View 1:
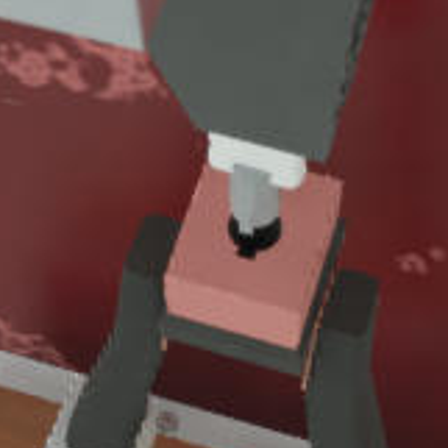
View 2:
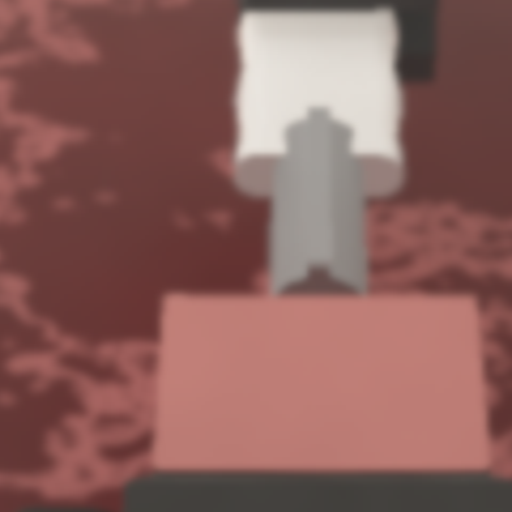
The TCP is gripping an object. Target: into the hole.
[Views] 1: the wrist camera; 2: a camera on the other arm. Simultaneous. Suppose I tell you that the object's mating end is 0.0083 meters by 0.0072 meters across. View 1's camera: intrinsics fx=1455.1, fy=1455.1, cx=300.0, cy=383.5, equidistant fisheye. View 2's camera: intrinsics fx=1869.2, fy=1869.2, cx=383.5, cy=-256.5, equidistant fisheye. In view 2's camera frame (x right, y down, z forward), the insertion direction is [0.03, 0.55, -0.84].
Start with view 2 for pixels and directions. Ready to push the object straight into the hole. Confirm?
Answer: Yes. It's lined up and straight, so guide it straight in.
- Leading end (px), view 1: (255, 205)
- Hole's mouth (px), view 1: (255, 227)
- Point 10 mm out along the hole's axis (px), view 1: (255, 198)
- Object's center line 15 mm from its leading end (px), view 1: (257, 157)
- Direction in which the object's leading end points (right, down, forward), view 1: [-0.04, 0.31, 0.95]
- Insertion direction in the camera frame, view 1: [-0.04, 0.31, 0.95]
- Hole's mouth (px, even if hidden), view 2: (319, 395)
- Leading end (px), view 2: (318, 306)
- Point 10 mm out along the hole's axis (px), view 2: (318, 288)
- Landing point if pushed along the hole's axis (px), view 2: (319, 393)
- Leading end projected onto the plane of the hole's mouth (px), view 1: (254, 228)
